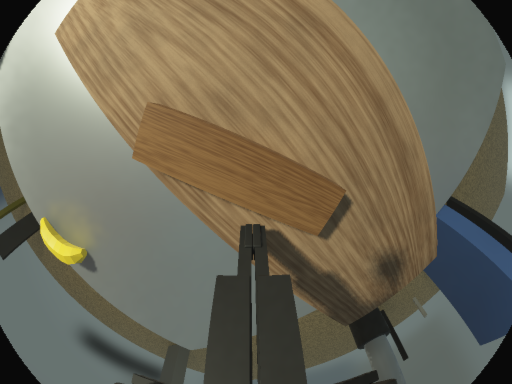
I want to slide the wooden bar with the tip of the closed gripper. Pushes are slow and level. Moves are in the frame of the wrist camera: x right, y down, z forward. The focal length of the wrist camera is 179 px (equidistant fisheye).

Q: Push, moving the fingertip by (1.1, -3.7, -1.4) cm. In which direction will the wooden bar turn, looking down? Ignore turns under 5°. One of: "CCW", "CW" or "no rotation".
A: CCW

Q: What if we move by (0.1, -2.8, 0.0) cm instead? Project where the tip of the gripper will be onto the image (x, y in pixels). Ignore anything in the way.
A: (253, 194)

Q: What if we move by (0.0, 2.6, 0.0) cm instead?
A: (252, 263)

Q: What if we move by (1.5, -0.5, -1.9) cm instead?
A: (275, 229)

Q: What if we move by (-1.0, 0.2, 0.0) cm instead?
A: (239, 233)
